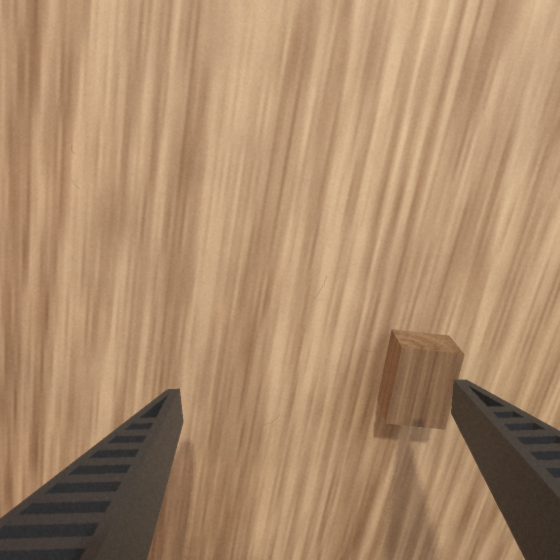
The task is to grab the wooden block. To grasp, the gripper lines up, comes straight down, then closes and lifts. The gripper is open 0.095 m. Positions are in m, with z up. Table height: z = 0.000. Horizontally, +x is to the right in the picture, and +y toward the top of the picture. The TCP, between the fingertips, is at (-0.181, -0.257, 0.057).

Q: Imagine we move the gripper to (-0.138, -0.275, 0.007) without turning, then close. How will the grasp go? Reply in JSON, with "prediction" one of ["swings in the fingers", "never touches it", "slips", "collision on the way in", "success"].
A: {"prediction": "success"}

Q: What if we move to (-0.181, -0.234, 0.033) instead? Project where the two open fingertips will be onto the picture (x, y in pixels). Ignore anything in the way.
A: (190, 318) and (436, 310)
